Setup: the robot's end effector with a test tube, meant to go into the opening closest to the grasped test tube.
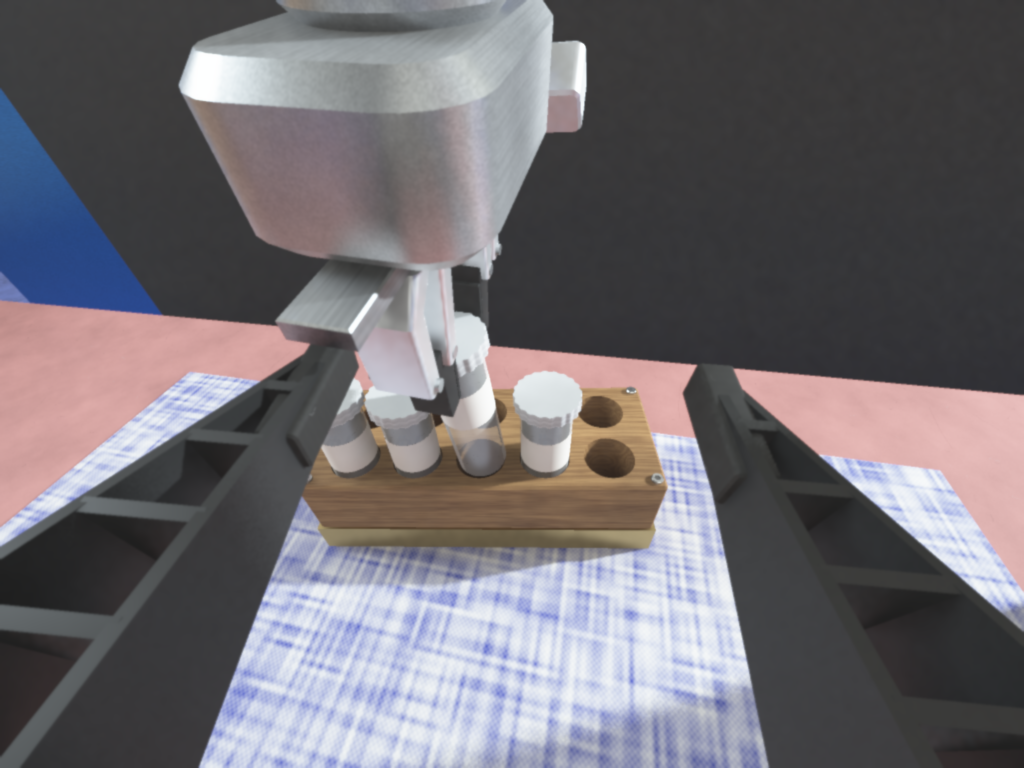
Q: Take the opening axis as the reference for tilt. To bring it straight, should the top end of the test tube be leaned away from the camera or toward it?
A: Lean it 6 degrees away from the camera.
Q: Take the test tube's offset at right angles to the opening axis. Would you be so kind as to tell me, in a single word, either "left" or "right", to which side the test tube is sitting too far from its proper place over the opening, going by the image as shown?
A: right
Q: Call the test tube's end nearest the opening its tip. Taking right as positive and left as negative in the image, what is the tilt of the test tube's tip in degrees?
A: 6°
